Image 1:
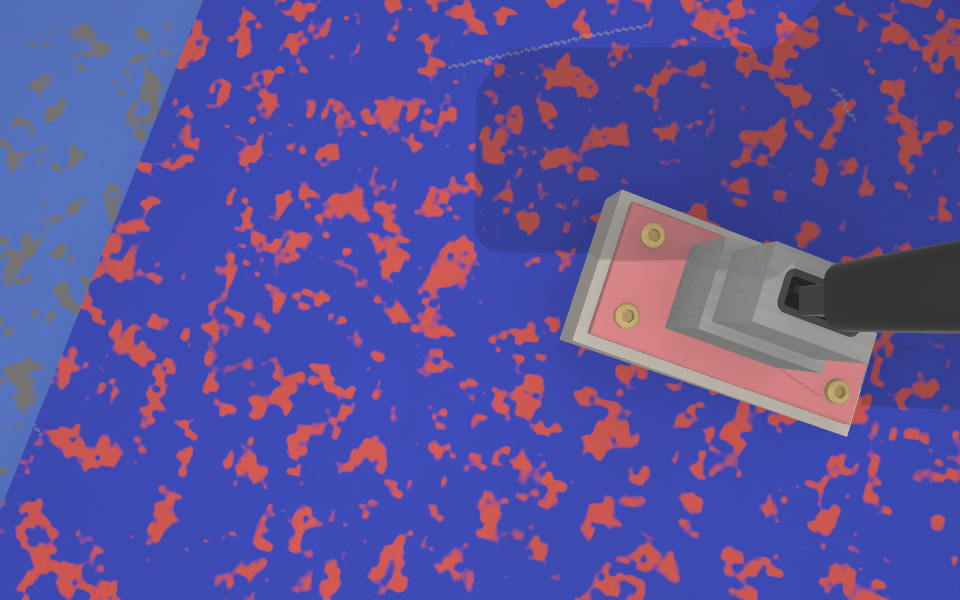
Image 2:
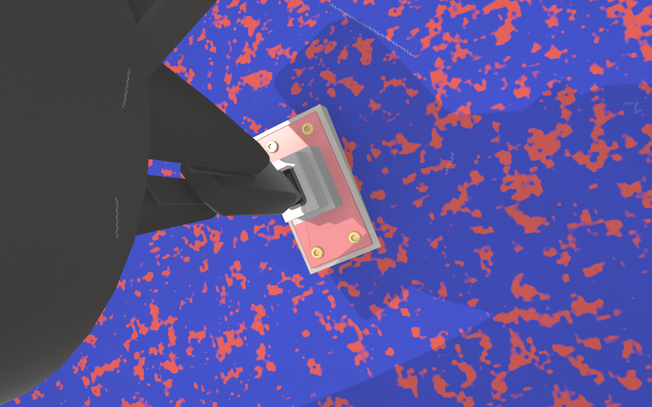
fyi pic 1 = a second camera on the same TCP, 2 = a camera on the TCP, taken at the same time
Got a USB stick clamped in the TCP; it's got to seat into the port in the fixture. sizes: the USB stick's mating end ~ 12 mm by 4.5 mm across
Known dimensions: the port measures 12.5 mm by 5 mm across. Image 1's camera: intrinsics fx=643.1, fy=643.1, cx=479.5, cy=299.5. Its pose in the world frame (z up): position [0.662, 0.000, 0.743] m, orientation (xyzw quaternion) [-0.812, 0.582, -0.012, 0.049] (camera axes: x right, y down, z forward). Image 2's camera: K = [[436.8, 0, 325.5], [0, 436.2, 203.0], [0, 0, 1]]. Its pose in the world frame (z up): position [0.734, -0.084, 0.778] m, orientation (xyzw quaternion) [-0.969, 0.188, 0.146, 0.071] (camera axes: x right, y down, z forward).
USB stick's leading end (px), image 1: [836, 302]
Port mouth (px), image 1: [822, 302]
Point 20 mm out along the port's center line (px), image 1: [924, 298]
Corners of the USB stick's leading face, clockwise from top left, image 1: [798, 286], [874, 288], [874, 317], [798, 315]
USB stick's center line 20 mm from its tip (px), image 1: [928, 294]
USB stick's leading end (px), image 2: [287, 188]
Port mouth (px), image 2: [290, 187]
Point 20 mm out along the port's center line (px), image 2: [269, 190]
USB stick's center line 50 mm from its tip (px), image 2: [202, 178]
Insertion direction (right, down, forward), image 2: [0.24, -0.08, 0.97]
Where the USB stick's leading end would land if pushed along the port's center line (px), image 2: [290, 187]
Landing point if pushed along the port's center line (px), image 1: [822, 302]

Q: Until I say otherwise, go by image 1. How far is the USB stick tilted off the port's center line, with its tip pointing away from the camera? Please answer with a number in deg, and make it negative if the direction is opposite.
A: 6

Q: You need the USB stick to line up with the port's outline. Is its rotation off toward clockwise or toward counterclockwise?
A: It's off toward counterclockwise.

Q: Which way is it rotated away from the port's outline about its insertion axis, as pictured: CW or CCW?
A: CCW

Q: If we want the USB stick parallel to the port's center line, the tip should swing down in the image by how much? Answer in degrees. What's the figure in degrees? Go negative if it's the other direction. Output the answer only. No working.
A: -1

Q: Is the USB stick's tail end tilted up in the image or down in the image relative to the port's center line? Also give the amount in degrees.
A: Up, 1°

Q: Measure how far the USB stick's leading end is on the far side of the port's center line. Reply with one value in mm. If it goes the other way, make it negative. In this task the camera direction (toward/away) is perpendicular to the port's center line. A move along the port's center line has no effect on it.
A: 0.0
